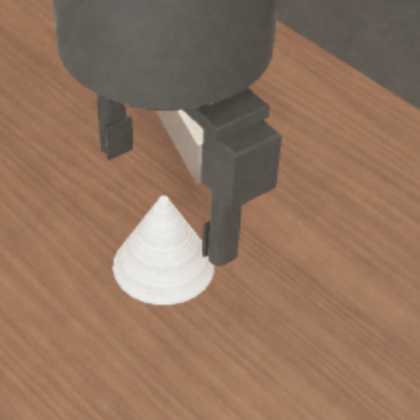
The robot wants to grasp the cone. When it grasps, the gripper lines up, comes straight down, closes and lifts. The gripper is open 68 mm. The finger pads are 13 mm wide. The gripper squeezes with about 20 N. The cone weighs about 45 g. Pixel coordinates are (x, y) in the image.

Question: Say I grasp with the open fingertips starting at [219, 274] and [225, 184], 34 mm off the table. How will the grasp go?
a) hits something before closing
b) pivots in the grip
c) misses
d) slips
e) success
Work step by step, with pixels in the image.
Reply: Way in: clear.
Between the pads: nothing. They close 14 mm to the side of it.
Answer: c
